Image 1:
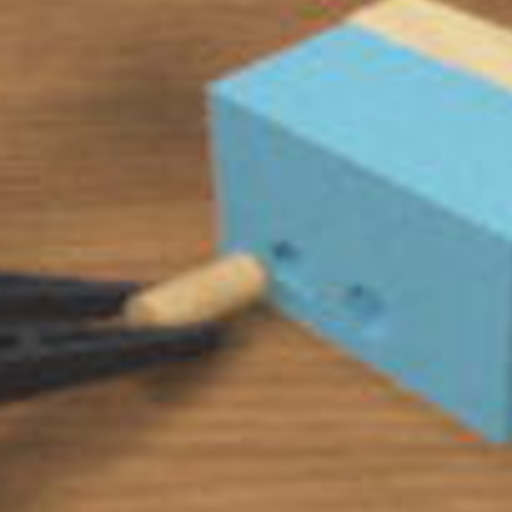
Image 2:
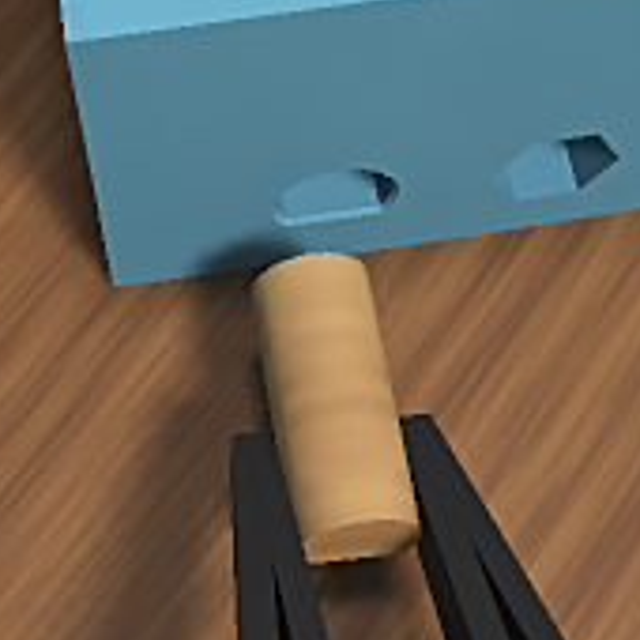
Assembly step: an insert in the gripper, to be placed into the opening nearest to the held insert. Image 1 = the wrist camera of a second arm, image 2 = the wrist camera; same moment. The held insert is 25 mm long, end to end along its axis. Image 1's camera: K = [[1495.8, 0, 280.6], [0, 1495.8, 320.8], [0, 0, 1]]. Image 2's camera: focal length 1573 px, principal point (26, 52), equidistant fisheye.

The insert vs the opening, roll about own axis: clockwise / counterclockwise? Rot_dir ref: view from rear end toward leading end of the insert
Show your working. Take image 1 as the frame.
Across its leading end, its midline runs from (228, 265) to (264, 292)
Matched to the opening, that would run from (228, 268) to (265, 290)
So it's rolled about 6° clockwise
Answer: Clockwise
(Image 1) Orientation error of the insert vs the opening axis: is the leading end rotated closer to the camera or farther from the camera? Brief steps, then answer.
Leading end at (246, 279)
20 mm back along its center line: (167, 314)
If it were straight, that would be at (167, 323)
The difference has a component of 3.7 px closer to the camera
At about 2.51 px/mm, that's 3.7 / 2.51 = 1.5 mm
Its rear end leans asin(1.5 / 20) = 4° that way, so its leading end points farther from the camera
Answer: Farther
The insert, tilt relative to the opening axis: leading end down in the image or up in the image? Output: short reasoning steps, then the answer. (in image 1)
Leading end at (246, 279)
20 mm back along its center line: (167, 314)
If it were straight, that would be at (167, 323)
The difference has a component of 7.9 px up in the image
At about 5.34 px/mm, that's 7.9 / 5.34 = 1.5 mm
Its rear end leans asin(1.5 / 20) = 4° that way, so its leading end points down in the image
Answer: Down
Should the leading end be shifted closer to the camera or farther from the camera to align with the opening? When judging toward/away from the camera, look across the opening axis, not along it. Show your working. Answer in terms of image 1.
Image 1: leading end at (246, 279), opening at (290, 270)
Image 2: leading end at (309, 285), opening at (335, 201)
Let g be the gap along the axis, d the offset away from image 1's camera, and s the offset downward in image 1
s ≈ -2.7 mm
In image 1 it looks 8.2 mm out along the axis: 0.84 g + 0.55 d = 8.2
In image 2 it looks -3.8 mm across the axis (right is positive): -0.82 d + 0.58 s = -3.8
Solving: g = 8.0 mm, d = 2.7 mm
Answer: Closer
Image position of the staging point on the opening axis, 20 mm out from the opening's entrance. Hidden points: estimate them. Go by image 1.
(213, 314)
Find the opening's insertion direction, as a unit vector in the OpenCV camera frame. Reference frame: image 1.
[0.73, -0.43, 0.53]
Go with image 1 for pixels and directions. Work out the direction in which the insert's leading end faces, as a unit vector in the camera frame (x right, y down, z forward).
[0.73, -0.35, 0.59]
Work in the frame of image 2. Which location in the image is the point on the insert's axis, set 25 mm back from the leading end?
(357, 541)
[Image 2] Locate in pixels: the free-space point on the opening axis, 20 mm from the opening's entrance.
(373, 402)
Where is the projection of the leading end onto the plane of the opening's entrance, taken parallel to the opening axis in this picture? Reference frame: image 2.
(295, 206)
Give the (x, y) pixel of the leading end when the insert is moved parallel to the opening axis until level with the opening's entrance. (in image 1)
(276, 262)
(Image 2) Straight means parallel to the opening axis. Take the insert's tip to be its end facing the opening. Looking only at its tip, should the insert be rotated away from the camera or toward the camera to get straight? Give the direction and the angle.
Toward the camera, 6°
